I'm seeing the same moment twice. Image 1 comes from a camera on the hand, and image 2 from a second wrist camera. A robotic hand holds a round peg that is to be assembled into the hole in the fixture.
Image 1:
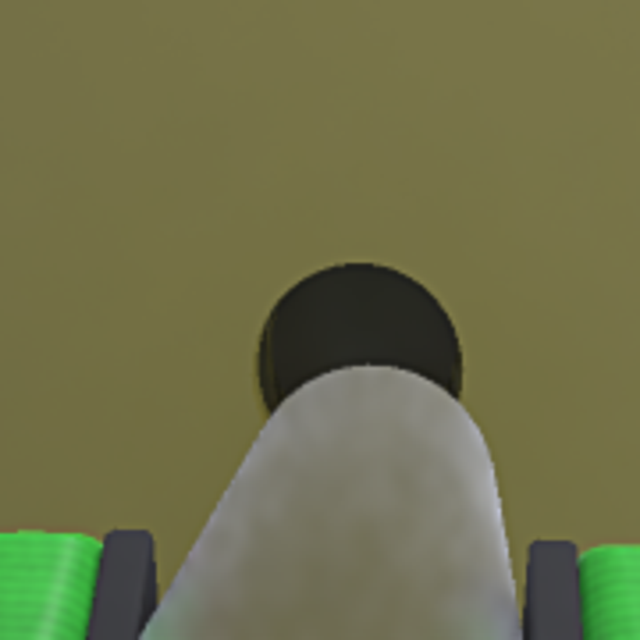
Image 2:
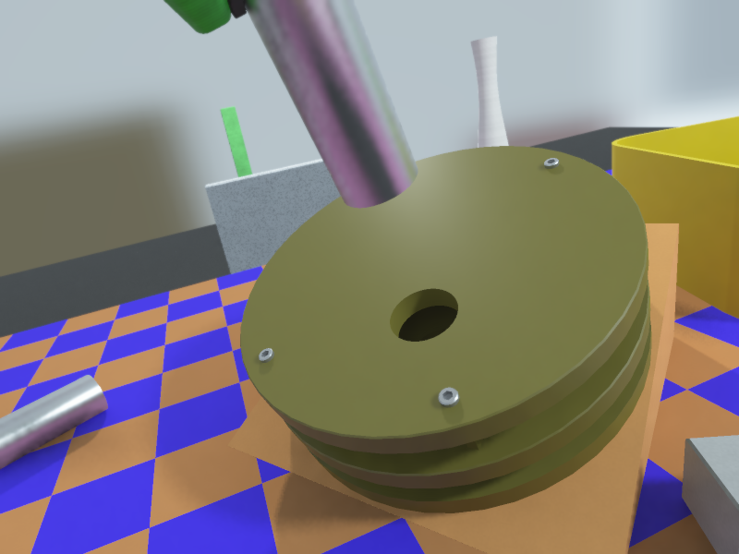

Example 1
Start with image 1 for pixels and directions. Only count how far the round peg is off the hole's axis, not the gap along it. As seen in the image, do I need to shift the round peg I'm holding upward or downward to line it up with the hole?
upward
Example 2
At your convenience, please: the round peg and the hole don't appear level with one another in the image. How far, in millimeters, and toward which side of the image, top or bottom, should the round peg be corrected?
Toward the top, 3.1 mm
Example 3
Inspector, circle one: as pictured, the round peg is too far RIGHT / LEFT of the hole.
Right
